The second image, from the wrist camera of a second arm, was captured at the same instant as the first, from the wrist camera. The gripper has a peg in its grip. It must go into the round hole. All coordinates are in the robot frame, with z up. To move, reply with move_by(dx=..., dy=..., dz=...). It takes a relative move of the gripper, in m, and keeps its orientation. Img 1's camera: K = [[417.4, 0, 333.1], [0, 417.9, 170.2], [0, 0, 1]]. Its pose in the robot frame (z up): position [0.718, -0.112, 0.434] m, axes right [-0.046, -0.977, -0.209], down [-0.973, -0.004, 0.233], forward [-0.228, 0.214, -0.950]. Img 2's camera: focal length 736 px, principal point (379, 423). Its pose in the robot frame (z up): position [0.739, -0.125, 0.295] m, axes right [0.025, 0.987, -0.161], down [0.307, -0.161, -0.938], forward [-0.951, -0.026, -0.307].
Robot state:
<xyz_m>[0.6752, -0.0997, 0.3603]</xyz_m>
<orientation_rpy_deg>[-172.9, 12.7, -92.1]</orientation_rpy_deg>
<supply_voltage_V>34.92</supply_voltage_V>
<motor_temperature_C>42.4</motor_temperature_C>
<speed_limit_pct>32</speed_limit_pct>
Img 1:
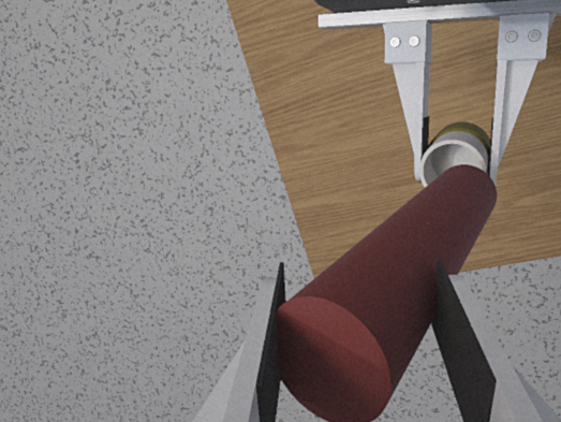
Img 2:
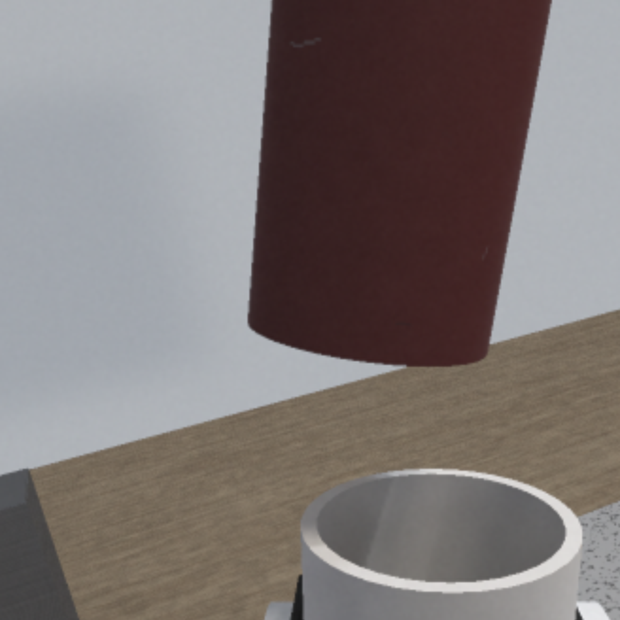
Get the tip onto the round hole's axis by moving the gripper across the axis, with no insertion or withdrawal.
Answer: move_by(dx=0.0039, dy=0.0064, dz=-0.0010)
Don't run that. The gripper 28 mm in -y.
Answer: move_by(dx=0.0000, dy=-0.0280, dz=0.0000)
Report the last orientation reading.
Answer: [-172.9, 12.7, -92.1]
